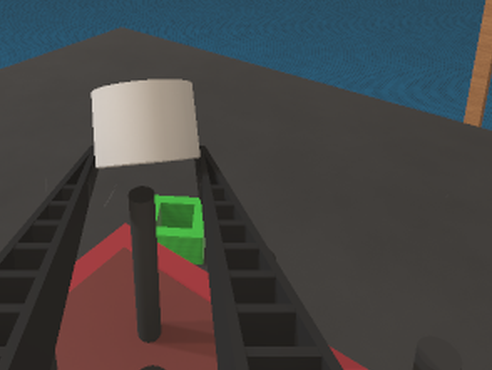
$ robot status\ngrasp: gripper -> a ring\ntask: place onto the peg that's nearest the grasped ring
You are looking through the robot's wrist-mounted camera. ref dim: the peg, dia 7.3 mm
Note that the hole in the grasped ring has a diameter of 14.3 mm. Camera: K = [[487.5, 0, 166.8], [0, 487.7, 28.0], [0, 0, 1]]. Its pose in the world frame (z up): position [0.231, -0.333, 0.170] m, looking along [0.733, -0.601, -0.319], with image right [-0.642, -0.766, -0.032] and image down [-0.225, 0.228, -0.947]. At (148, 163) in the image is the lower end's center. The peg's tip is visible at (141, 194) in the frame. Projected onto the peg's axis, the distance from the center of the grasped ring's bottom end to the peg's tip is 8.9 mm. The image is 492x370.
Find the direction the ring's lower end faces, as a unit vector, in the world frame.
[-0.47, 0.30, -0.83]
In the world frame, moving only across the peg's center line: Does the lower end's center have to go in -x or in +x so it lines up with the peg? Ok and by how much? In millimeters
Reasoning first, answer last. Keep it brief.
Move right ≈ -2.4 mm, along [-0.58, -0.81, 0.00]
Move away from the camera ≈ -1.3 mm, along [0.81, -0.58, 0.00]
x: -2.4 × -0.58 + -1.3 × 0.81 = 0.3 mm
Answer: +x, 0.3 mm
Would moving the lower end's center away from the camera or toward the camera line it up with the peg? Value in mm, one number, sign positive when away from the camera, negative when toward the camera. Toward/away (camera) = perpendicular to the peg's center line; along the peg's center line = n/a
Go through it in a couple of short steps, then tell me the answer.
Lower end at (148, 163), peg at (141, 194)
Gap along the axis ≈ 8.9 mm
Pushed straight on, it lands at (149, 190)
Its miss has a component of 3.0 px away from the camera
Scale that way ≈ 2.3 px/mm
Offset = 3.0 / 2.3 = 1.3 mm
Answer: -1.3
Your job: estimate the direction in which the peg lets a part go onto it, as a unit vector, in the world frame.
[0.00, 0.00, -1.00]
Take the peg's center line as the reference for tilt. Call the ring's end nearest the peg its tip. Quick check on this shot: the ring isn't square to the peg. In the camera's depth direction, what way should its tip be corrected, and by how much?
Away from the camera, 34°
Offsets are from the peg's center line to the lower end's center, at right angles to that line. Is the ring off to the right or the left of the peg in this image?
The right
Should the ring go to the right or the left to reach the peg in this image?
The left
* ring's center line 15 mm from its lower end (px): (143, 107)
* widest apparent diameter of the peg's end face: 26 px
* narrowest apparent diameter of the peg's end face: 17 px
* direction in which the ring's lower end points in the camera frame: [0.10, 0.96, -0.27]
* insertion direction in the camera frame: [0.03, 0.95, 0.32]
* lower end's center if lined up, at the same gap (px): (139, 166)
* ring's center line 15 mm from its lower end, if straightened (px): (145, 113)
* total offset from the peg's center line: 2.7 mm
